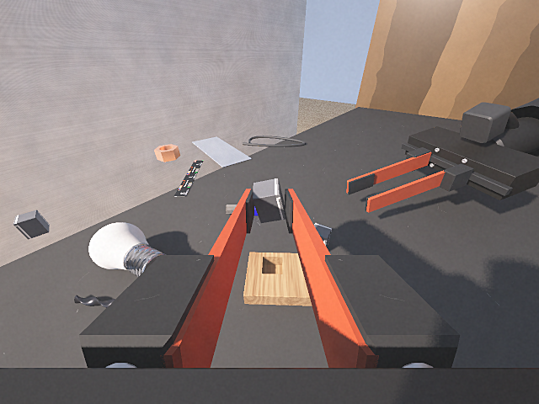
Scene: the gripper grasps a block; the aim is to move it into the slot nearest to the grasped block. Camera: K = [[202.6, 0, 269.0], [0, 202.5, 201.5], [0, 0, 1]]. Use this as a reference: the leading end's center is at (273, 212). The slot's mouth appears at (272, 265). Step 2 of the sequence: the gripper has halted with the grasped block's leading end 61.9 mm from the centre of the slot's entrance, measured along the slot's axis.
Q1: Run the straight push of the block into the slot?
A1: Not yet. Tilt the block's back end 12.5 degrees right and 5.5 degrees away from the camera, pivoting on its leading end. Then push it straight in.

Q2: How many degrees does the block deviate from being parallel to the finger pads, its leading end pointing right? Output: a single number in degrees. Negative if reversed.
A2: 12.8

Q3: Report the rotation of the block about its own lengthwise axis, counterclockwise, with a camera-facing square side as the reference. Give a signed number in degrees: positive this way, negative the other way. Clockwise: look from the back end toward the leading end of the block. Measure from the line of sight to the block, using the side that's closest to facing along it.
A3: -10.2

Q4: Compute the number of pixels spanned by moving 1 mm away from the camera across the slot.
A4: 0.9

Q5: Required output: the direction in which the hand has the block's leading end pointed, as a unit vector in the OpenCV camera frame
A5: [0.22, 0.73, 0.64]

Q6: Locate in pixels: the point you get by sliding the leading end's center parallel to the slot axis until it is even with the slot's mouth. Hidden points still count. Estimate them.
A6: (272, 265)
